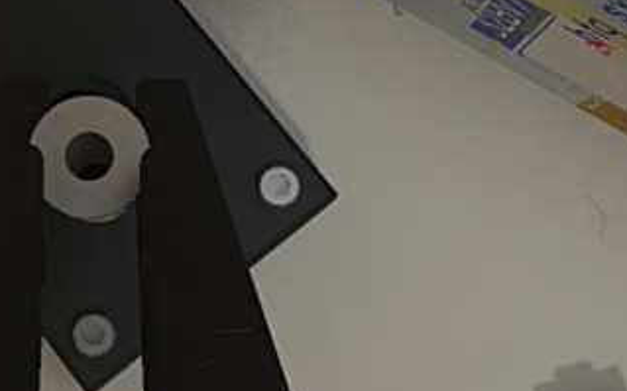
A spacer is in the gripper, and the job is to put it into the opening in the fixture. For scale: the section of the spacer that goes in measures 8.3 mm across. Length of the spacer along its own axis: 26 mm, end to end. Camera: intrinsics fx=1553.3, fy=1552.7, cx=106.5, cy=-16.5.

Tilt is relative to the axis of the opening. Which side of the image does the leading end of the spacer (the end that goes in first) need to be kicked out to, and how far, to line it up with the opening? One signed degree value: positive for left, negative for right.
-3°

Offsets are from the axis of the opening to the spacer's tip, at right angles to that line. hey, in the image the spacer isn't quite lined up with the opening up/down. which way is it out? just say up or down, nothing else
down

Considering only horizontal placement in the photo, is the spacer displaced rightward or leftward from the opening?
It's displaced rightward.

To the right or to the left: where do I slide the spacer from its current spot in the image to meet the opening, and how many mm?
To the left, 2 mm
